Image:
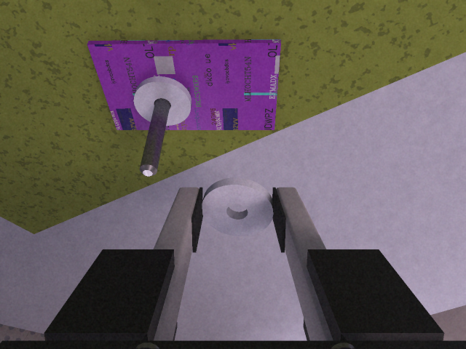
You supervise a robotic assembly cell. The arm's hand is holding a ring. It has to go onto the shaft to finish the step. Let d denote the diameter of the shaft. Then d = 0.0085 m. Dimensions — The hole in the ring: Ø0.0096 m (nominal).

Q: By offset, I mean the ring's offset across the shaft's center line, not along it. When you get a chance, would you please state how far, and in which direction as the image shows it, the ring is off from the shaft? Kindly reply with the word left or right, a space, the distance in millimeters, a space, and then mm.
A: right 43.8 mm
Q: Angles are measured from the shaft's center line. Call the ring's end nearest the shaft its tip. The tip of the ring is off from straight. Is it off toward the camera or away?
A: away
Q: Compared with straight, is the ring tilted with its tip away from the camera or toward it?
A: It's tilted with its tip away from the camera.
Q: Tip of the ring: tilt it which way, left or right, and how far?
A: 6° to the left
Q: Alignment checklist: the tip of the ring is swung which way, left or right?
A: right
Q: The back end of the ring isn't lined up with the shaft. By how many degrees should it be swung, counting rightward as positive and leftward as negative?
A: +6°
